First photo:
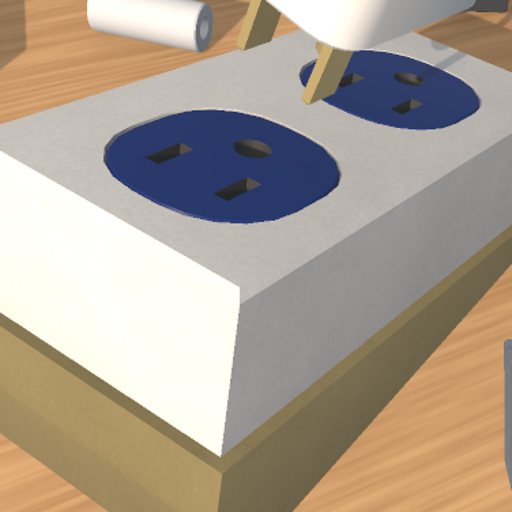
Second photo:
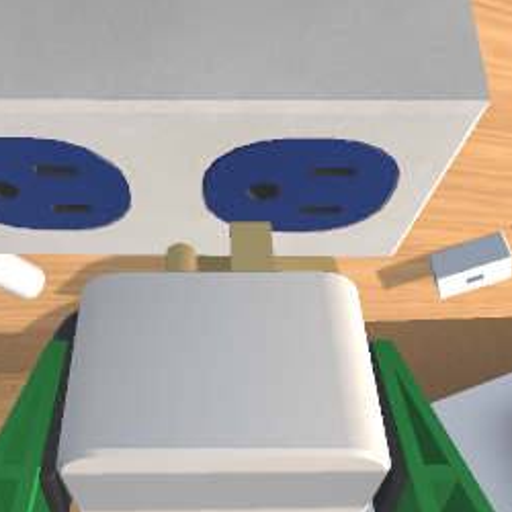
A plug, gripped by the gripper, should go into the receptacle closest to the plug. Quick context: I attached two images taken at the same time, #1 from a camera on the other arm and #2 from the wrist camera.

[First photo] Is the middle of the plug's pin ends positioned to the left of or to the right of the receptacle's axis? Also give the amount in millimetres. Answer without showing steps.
Right, 9.6 mm

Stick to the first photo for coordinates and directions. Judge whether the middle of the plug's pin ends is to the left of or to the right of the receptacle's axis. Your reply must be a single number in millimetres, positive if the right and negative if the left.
+9.6

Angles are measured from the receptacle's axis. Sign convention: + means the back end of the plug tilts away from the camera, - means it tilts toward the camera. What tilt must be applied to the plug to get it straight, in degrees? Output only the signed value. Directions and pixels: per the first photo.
+9.9

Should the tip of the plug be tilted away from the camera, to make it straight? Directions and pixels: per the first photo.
No

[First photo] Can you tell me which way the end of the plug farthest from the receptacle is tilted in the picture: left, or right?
Right

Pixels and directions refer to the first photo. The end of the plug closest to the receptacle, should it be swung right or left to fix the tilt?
It should be swung right.

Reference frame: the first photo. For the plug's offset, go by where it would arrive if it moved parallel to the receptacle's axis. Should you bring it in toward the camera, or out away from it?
In toward the camera
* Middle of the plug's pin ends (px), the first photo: [306, 63]
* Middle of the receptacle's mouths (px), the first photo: [226, 160]
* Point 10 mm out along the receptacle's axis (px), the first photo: [233, 96]
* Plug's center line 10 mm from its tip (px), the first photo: [330, 4]
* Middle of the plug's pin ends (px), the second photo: [216, 250]
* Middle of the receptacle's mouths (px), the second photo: [297, 191]
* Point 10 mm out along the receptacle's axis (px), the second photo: [299, 243]
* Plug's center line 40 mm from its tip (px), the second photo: [221, 491]
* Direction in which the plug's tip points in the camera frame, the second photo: [0.01, -0.79, 0.62]
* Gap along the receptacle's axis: 12.3 mm
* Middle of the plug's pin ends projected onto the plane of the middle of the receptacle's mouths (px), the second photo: [217, 185]
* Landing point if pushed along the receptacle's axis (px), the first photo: [294, 138]
